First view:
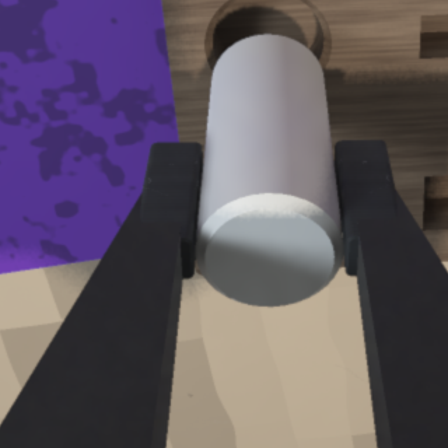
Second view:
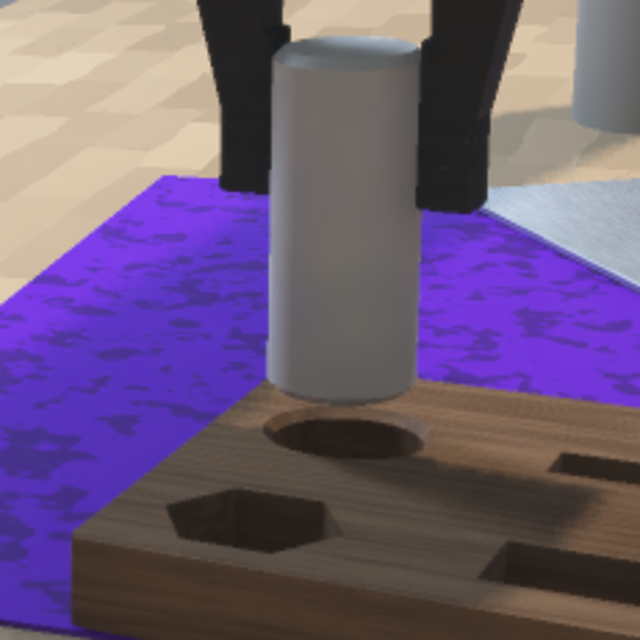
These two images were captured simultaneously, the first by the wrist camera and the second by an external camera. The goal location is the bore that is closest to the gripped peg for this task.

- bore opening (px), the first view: (268,46)
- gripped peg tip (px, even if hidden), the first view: (268,80)
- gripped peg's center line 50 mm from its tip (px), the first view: (269,201)
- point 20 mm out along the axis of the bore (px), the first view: (269,83)
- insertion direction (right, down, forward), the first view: [-0.04, -0.49, 0.87]
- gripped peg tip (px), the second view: (341,386)
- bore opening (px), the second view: (348,432)
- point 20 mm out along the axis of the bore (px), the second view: (352,336)
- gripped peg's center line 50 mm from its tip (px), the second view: (347,139)
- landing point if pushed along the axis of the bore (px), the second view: (339,437)
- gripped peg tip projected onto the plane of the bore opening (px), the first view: (267,60)

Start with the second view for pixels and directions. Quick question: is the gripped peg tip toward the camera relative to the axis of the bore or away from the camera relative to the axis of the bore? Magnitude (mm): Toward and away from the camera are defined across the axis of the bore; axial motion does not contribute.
toward, 4.0 mm

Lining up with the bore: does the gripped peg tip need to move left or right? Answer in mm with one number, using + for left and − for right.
-1.8

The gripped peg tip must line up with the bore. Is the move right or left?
right
